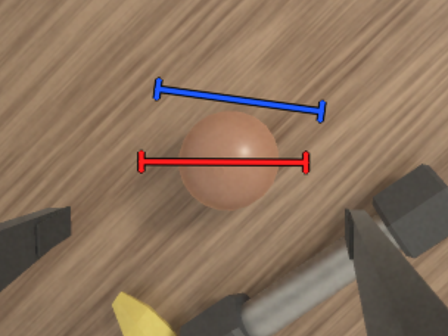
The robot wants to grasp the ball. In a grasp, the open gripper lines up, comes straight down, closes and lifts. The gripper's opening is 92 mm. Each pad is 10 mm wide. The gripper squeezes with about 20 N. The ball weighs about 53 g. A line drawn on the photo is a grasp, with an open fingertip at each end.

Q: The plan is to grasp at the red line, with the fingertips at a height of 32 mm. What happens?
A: It's held firmly, and lifts cleanly.
